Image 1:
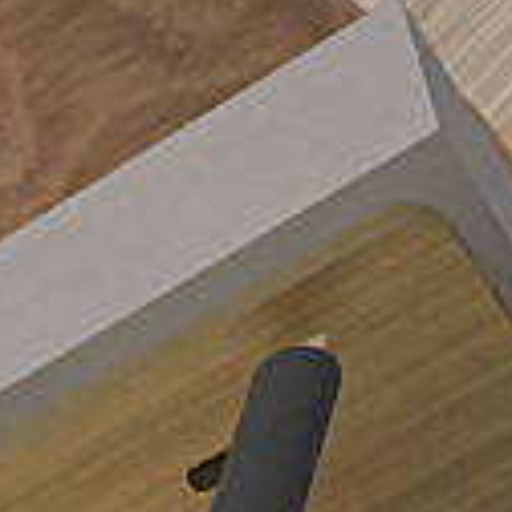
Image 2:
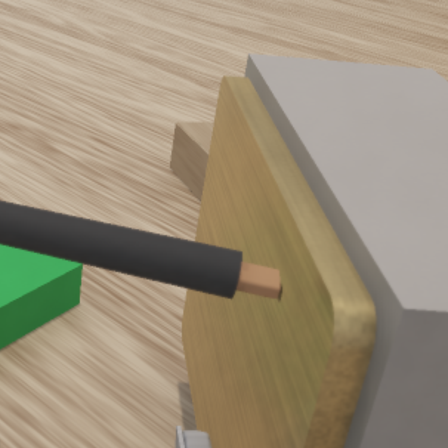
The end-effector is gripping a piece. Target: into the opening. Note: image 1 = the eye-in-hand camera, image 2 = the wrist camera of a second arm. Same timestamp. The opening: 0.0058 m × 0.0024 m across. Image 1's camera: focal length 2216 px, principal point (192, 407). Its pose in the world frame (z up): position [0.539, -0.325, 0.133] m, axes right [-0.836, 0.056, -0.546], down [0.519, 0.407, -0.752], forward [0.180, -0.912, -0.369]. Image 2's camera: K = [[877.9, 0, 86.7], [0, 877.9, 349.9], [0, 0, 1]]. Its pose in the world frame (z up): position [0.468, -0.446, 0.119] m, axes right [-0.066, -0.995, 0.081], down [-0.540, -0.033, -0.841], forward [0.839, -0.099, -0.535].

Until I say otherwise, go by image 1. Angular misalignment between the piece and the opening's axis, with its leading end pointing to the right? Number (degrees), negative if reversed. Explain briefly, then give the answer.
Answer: Leading end at (305, 352)
20 mm back along its center line: (267, 474)
If it were straight, that would be at (318, 475)
The difference has a component of 50.7 px to the left
At about 14.83 px/mm, that's 50.7 / 14.83 = 3.4 mm
Its rear end leans asin(3.4 / 20) = 10° that way, so its leading end points to the right
Final answer: 10

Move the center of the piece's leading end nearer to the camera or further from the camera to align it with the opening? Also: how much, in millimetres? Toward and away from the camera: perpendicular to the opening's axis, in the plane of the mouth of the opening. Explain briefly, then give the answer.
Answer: Image 1: leading end at (305, 352), opening at (221, 467)
Image 2: leading end at (277, 284), opening at (277, 286)
Let g be the gap along the axis, d the offset away from image 1's camera, and s the offset to the right in image 1
s ≈ 7.0 mm
In image 1 it looks -8.6 mm out along the axis: 0.47 g + 0.88 d - 0.04 s = -8.6
In image 2 it looks -0.1 mm out along the axis: 0.97 g + 0.21 d - 0.14 s = -0.1
Solving: g = 3.3 mm, d = -11.2 mm
Final answer: further, 11.2 mm

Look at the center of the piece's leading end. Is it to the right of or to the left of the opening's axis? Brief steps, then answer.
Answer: Leading end at (305, 352), opening at (221, 467)
Gap along the axis ≈ 3.3 mm
Pushed straight in, it lands at (303, 334)
Its miss has a component of 90.2 px to the right
Scale that way ≈ 12.83 px/mm
Offset = 90.2 / 12.83 = 7.0 mm
Final answer: right
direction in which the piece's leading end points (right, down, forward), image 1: [0.17, -0.44, 0.88]
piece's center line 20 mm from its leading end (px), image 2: (117, 248)
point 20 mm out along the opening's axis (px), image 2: (131, 276)
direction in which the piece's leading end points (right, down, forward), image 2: [0.97, 0.22, -0.03]
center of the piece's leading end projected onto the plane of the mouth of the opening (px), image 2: (304, 286)

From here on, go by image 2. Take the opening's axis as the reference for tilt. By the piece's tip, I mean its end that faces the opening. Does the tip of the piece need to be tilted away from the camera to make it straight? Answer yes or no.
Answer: yes
